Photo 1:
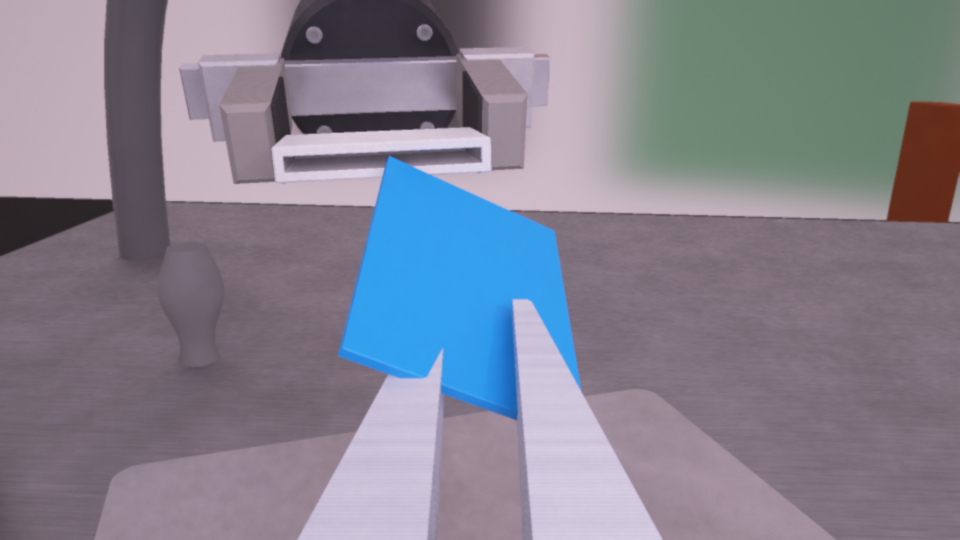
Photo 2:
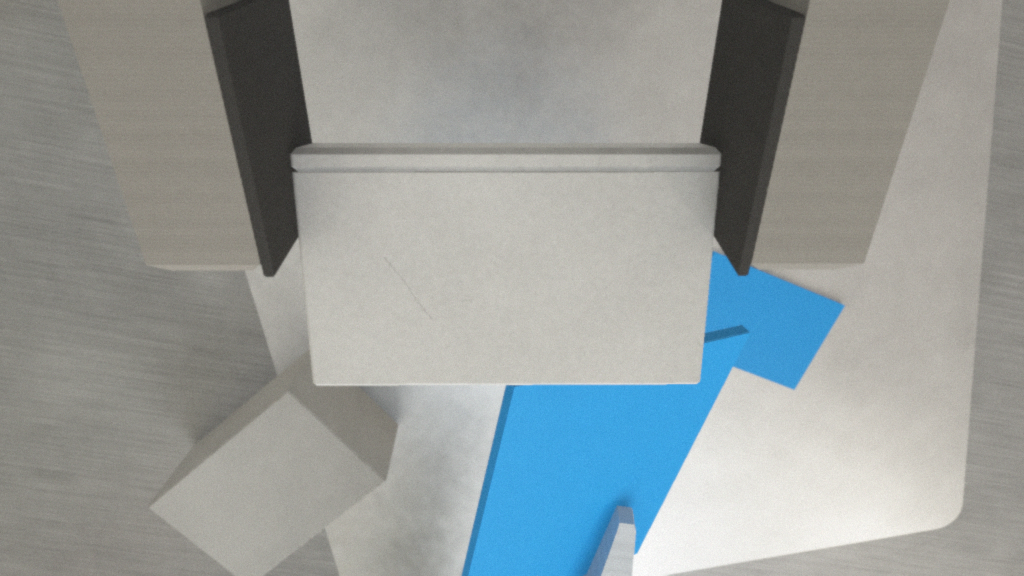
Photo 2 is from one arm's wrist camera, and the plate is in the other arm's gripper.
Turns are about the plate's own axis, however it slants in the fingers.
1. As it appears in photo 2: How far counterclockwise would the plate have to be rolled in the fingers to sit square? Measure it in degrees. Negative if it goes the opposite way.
-27
